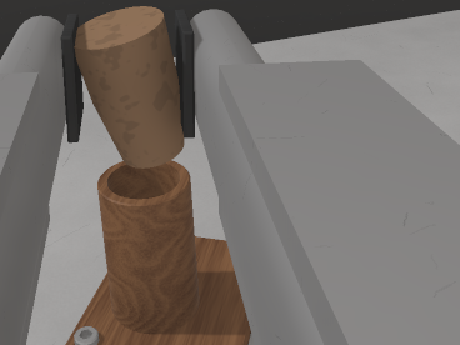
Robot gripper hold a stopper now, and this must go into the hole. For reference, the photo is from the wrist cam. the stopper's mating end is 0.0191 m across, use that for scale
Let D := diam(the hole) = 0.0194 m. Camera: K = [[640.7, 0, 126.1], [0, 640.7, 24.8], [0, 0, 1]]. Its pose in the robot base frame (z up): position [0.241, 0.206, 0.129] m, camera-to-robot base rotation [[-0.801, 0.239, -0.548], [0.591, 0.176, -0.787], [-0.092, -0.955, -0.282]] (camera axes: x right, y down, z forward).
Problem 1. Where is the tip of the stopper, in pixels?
(153, 148)
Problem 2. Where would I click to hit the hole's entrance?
(143, 179)
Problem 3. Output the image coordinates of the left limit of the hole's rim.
(107, 182)
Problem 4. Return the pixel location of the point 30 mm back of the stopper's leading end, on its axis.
(116, 28)
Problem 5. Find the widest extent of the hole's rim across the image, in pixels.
73 px
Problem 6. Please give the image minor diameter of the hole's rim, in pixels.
38 px
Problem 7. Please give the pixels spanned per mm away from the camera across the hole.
1.9
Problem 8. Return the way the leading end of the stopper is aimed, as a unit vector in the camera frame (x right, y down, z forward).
[0.27, 0.90, 0.35]
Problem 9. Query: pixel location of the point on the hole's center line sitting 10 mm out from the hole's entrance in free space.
(140, 144)
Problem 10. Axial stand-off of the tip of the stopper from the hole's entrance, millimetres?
19.8 mm
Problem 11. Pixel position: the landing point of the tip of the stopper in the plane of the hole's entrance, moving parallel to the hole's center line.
(159, 225)
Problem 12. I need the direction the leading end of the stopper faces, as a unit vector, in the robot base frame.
[-0.19, 0.04, -0.98]
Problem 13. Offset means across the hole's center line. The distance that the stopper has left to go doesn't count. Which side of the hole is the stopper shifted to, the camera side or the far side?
The camera side, 21.6 mm.
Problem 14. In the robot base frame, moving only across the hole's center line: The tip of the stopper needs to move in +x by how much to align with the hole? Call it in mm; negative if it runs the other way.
-10.2
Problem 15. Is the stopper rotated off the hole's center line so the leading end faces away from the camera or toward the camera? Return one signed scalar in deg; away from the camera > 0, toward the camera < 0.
5
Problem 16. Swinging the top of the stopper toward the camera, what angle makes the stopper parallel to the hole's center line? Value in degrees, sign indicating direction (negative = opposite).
-5
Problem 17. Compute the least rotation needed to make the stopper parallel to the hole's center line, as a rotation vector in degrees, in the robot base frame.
[-2, -11, 0]
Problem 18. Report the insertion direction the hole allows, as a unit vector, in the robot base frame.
[0.00, 0.00, -1.00]
